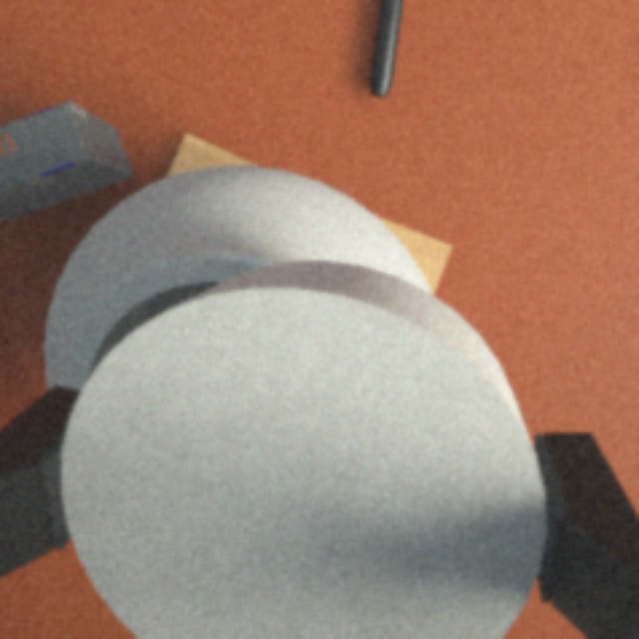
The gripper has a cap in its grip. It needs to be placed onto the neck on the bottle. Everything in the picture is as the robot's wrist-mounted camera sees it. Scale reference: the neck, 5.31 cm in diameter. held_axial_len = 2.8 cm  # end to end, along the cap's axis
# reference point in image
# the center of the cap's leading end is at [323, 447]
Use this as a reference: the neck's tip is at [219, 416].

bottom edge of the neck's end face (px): [224, 561]
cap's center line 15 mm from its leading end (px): [308, 484]
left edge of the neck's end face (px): [63, 402]

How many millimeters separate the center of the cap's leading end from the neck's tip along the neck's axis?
Hard to tell when looking along the axis: roughly 0 to 14 mm. A look from the side would settle it.
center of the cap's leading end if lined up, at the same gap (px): [214, 427]

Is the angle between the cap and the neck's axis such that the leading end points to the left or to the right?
right

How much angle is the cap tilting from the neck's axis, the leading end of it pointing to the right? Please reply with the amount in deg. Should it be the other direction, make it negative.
9

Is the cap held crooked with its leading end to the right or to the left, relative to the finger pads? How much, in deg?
1 degree right

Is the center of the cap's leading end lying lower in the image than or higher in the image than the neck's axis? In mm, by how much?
2.6 mm lower

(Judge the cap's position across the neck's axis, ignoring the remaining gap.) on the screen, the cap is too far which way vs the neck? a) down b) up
a

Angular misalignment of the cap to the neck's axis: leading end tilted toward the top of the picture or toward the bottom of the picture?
up

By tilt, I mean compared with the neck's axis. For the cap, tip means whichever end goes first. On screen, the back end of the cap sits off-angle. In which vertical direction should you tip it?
Up
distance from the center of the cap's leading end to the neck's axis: 16.2 mm
